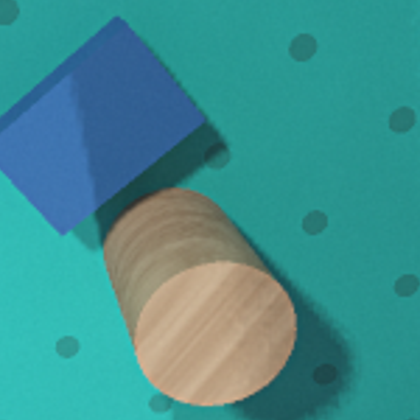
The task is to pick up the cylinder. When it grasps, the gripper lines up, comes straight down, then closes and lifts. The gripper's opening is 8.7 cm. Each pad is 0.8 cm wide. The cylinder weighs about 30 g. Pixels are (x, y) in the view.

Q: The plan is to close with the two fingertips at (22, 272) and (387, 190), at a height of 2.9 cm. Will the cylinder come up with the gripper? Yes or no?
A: No
